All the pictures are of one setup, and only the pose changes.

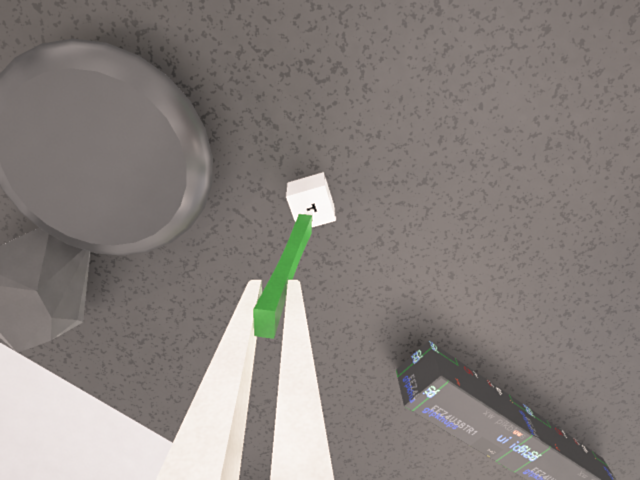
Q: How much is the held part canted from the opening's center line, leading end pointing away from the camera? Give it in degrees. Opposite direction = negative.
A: 6.1
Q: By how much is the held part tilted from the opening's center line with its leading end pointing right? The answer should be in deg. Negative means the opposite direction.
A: 7.6
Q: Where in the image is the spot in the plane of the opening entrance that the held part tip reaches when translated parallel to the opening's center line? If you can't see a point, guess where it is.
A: [309, 211]
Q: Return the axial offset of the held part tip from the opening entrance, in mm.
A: 2 mm

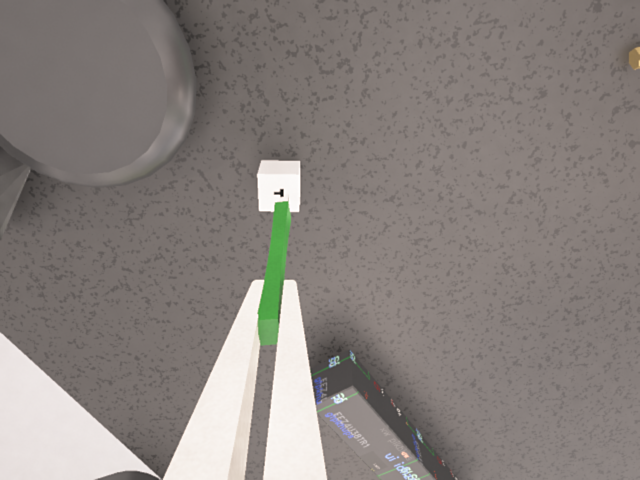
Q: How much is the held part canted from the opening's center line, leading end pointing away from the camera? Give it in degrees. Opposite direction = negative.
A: 1.6
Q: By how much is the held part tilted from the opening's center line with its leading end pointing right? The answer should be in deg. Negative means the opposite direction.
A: -0.4
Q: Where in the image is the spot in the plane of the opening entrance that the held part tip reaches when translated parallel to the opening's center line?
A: [284, 196]
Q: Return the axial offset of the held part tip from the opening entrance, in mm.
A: 2 mm
